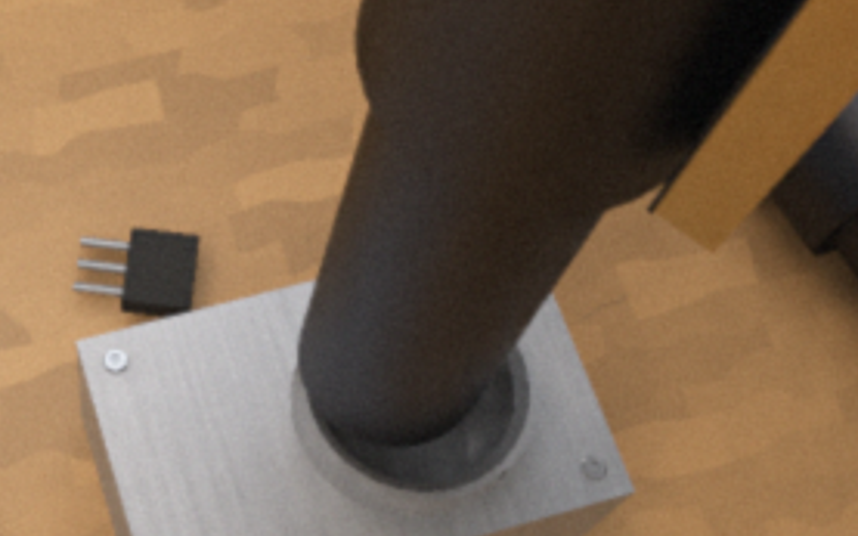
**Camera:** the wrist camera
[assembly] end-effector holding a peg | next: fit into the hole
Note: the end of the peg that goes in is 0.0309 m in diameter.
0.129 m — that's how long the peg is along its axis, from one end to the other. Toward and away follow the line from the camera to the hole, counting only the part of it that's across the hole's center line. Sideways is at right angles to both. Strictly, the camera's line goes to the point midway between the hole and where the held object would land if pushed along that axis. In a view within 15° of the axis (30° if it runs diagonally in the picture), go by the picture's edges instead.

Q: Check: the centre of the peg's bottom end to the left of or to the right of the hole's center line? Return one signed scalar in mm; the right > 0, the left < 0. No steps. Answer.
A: -5.8

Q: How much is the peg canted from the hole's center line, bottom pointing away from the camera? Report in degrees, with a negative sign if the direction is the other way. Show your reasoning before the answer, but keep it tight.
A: If it were straight, the peg would be seen about 24° from end-on
It's seen about 24° from end-on
Its upper end leans 24 - 24 = 0°
Final answer: 0

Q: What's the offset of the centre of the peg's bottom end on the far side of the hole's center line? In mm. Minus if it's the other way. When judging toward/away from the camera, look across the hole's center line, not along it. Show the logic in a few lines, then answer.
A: Bottom at (391, 357), hole at (417, 383)
Gap along the axis ≈ 2.0 mm
Pushed straight in, it lands at (389, 361)
Its miss has a component of 6.4 px further from the camera
Scale that way ≈ 5.6 px/mm
Offset = 6.4 / 5.6 = 1.1 mm
Final answer: 1.1

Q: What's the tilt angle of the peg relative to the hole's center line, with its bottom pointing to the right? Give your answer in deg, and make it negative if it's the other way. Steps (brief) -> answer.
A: Bottom at (391, 357)
50 mm back along its center line: (457, 219)
If it were straight, that would be at (456, 218)
The difference has a component of 0.4 px to the right
At about 7.66 px/mm, that's 0.4 / 7.66 = 0.1 mm
Its upper end leans asin(0.1 / 50) = 0° that way
Final answer: 0

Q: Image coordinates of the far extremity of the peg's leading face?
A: (429, 282)

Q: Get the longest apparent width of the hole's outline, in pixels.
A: 203

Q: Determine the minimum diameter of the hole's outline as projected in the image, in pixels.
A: 183

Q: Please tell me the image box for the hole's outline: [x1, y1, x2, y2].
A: [318, 292, 517, 479]

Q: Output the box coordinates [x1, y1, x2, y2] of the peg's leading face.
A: [297, 272, 484, 446]

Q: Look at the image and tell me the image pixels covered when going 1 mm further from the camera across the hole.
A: 5.6
